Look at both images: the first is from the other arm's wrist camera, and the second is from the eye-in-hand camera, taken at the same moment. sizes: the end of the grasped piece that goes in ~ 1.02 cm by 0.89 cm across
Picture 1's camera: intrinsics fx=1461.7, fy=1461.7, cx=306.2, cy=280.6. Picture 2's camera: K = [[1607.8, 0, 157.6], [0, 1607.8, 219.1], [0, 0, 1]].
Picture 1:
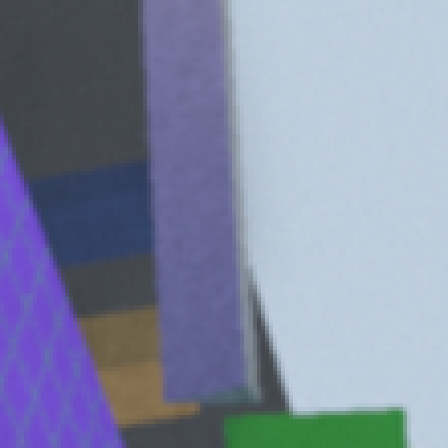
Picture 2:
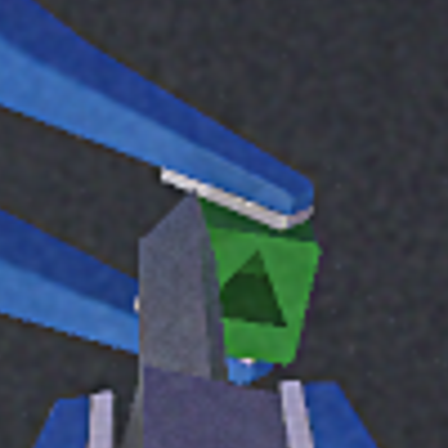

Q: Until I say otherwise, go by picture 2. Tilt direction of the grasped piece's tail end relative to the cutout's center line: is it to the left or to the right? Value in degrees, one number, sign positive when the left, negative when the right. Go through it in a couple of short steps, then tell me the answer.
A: Leading end at [183, 228]
50 mm back along its center line: [194, 411]
If it were straight, that would be at [211, 424]
The difference has a component of 14.8 px to the left
At about 9.91 px/mm, that's 14.8 / 9.91 = 1.5 mm
Its tail end leans asin(1.5 / 50) = 2° that way, so its leading end points to the right
=> 2

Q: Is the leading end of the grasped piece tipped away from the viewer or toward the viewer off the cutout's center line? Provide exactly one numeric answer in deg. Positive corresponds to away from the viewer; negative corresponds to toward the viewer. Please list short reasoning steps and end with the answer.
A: If it were straight, the grasped piece would be seen about 24° from end-on
It's seen about 22° from end-on
Its tail end leans 24 - 22 = 2° toward the viewer, so its leading end points away from the viewer
=> 2

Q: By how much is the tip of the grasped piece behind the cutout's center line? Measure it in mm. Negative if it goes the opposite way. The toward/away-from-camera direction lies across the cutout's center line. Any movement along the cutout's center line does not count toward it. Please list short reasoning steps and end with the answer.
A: Picture 2: leading end at [183, 228], cutout at [247, 297]
Picture 1: leading end at [223, 397], cutout at [316, 428]
Let g be the gap along the axis, d the offset away from picture 2's camera, and s the offset to the right in picture 2
s ≈ -6.6 mm
In picture 2 it looks -10.3 mm out along the axis: 0.44 g + 0.9 d + 0.03 s = -10.3
In picture 1 it looks 3.6 mm out along the axis: 0.98 g - 0.07 d - 0.18 s = 3.6
Solving: g = 1.6 mm, d = -12.0 mm
=> -12.0
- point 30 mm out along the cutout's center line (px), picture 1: [300, 162]
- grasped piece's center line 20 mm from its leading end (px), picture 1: [210, 203]
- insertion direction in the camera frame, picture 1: [0.05, 0.95, -0.29]
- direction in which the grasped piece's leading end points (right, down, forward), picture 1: [0.08, 0.96, -0.26]
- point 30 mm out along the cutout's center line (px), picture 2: [271, 408]
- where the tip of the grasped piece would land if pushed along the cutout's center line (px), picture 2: [182, 224]
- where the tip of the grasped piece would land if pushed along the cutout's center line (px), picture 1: [223, 412]
